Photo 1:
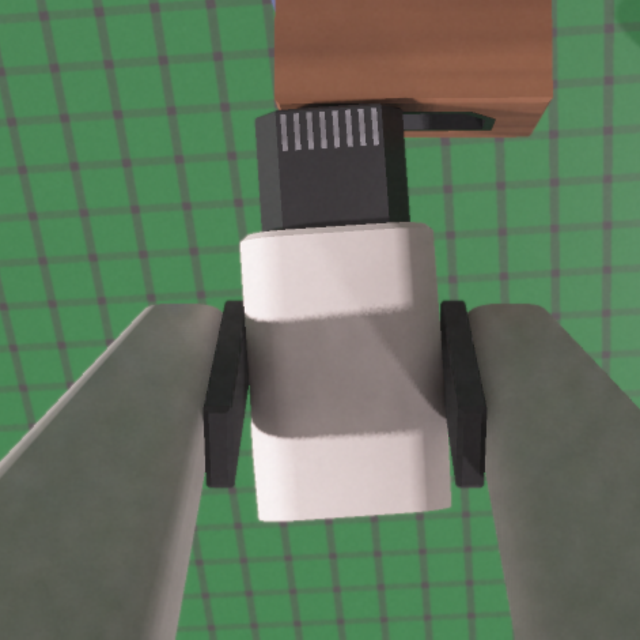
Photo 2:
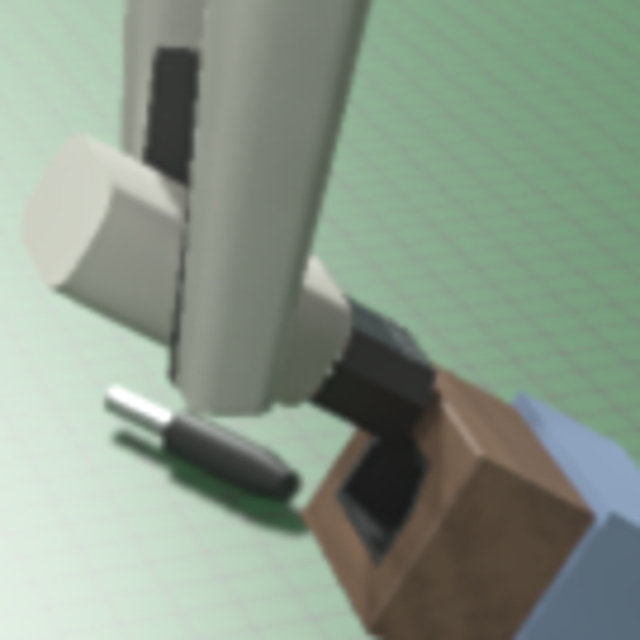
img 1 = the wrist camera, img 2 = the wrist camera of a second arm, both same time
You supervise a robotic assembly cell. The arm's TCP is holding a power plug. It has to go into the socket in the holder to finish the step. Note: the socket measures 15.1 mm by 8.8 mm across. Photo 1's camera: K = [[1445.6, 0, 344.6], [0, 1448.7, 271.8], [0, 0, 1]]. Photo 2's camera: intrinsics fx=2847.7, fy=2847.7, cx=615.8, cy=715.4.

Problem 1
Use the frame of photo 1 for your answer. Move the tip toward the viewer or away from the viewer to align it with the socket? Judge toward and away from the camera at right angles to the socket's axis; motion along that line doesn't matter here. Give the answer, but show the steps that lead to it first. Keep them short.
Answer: Photo 1: tip at (328, 113), socket at (411, 121)
Photo 2: tip at (401, 383), socket at (385, 485)
Let g be the gap along the axis, d the offset away from photo 1's camera, and s the offset to the right in photo 1
s ≈ -8.3 mm
In photo 1 it looks -0.8 mm out along the axis: 0.98 g + 0.18 d + 0.01 s = -0.8
In photo 2 it looks -9.5 mm across the axis (down is positive): 0.97 d + 0.26 s = -9.5
Solving: g = 0.7 mm, d = -7.6 mm
Final answer: away
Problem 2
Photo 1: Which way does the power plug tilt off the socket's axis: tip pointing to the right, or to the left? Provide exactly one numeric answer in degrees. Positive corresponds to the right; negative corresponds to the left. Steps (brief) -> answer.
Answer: Tip at (328, 113)
30 mm back along its center line: (349, 423)
If it were straight, that would be at (328, 423)
The difference has a component of 21.1 px to the right
At about 10.42 px/mm, that's 21.1 / 10.42 = 2.0 mm
Its tail end leans asin(2.0 / 30) = 4° that way, so its tip points to the left
Final answer: -4
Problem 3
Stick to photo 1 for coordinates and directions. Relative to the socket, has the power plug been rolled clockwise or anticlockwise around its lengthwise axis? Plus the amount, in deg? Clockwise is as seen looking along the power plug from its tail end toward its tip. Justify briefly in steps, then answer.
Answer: Across its tip, its midline runs from (255, 118) to (402, 109)
Matched to the socket, that would run from (255, 119) to (402, 108)
So it's rolled about 2° clockwise
Final answer: clockwise, 2°
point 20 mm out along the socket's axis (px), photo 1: (412, 316)
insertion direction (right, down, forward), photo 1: [0.00, -1.00, 0.08]
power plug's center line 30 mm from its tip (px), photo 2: (142, 249)
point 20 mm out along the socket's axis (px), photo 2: (209, 394)
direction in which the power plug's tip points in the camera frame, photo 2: [0.75, 0.34, 0.57]
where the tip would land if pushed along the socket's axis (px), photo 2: (406, 386)
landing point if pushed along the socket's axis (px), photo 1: (328, 107)
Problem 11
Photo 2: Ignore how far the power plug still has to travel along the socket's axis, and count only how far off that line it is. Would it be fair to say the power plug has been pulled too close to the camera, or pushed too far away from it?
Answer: pushed
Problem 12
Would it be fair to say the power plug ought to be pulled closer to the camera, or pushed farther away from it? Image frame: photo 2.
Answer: pulled
